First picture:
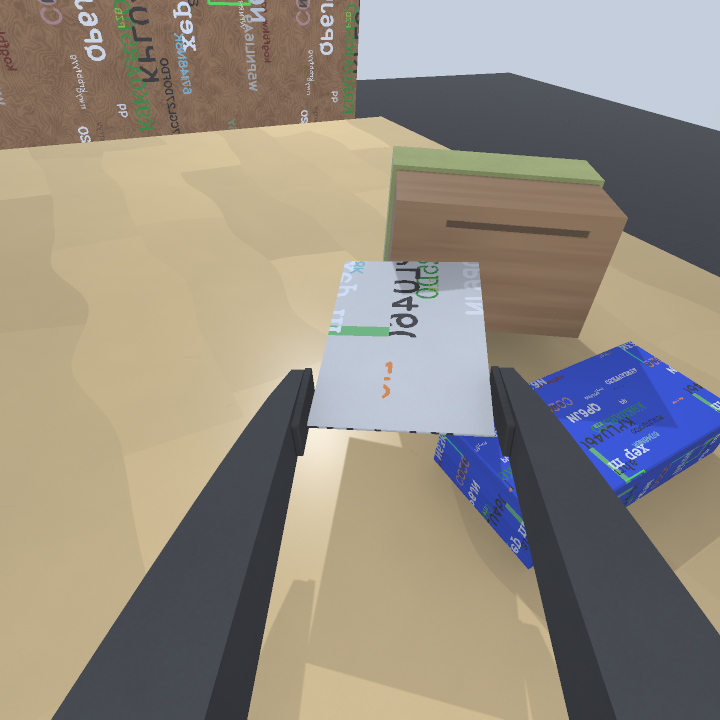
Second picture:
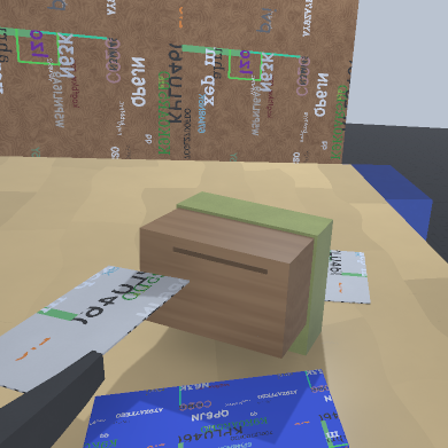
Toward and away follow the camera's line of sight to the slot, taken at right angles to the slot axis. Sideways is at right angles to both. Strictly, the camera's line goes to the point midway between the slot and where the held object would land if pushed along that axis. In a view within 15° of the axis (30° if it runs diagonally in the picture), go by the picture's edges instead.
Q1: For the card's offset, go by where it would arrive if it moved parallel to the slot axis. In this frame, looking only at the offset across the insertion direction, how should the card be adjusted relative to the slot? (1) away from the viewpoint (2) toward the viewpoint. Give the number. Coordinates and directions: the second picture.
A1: 2
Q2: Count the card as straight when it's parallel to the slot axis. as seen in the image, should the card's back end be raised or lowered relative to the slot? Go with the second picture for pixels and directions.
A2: it should be raised.
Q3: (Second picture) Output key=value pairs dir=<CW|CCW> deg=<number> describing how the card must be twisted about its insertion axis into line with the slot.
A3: dir=CW deg=6
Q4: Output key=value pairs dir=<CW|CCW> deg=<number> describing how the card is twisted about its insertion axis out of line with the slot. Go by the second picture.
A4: dir=CCW deg=6
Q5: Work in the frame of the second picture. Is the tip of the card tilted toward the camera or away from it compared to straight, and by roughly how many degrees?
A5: Toward the camera, 6°
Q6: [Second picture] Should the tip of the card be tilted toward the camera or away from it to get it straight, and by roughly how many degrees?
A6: Away from the camera, 6°
